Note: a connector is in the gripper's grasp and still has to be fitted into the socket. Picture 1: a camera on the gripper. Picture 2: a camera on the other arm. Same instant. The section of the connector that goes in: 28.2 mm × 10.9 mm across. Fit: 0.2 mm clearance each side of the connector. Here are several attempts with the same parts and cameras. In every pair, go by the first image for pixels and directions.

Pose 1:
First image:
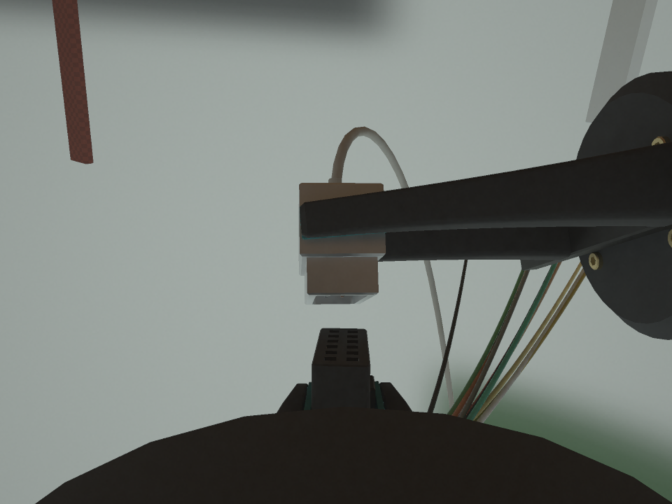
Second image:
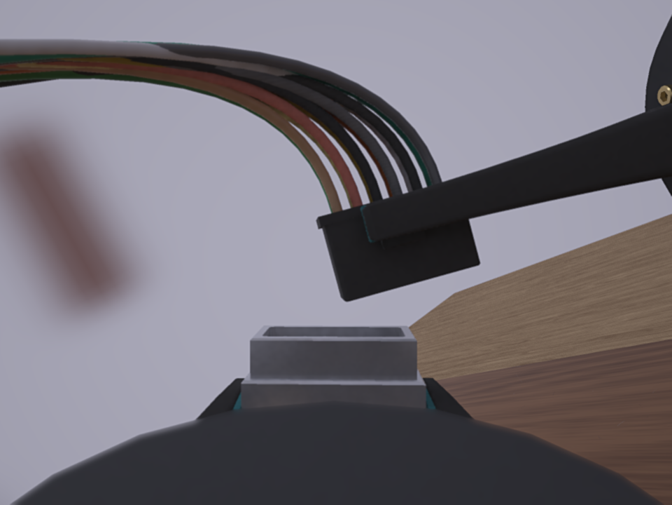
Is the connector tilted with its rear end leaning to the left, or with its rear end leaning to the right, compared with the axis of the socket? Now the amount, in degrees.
left, 2°
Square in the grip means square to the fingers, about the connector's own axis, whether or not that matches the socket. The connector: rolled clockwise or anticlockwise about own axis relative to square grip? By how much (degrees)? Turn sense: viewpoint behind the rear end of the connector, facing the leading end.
anticlockwise, 1°
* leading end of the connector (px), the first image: [342, 344]
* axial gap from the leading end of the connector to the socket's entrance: 10 mm

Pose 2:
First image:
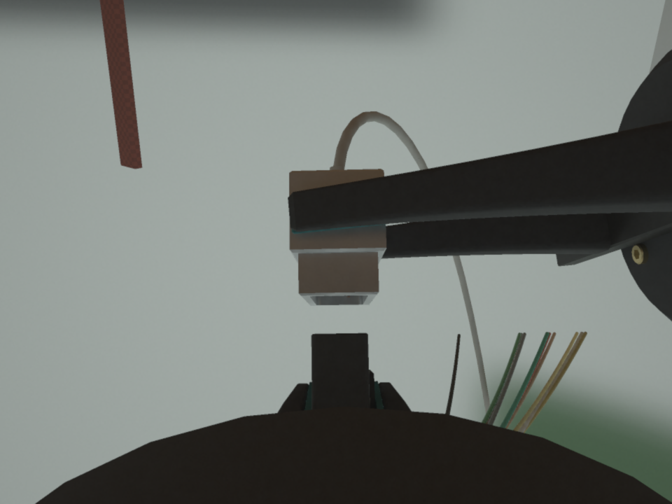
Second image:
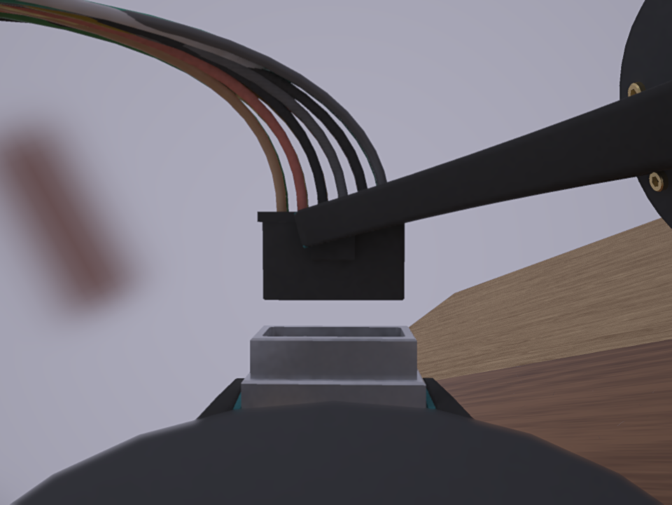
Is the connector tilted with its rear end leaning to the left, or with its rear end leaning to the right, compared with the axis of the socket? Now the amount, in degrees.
0°
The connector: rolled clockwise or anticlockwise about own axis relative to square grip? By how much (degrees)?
0°
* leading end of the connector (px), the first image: [339, 333]
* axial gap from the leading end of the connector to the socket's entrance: 7 mm
